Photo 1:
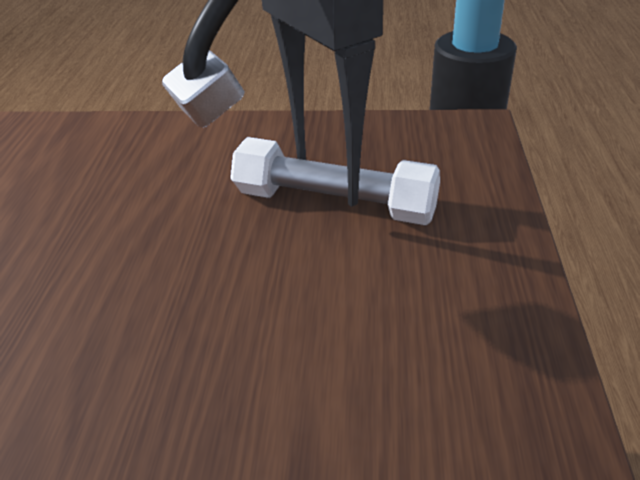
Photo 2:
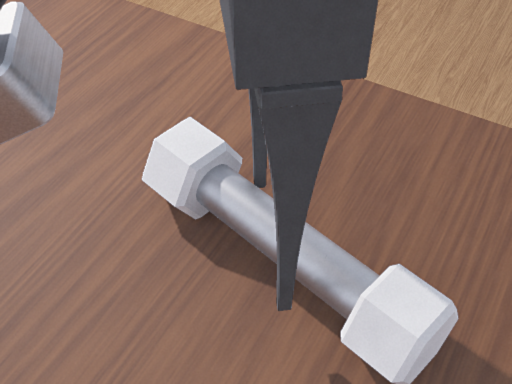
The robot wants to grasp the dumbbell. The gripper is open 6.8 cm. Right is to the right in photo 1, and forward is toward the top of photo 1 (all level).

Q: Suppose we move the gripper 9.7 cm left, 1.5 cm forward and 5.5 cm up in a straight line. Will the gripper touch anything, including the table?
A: Yes
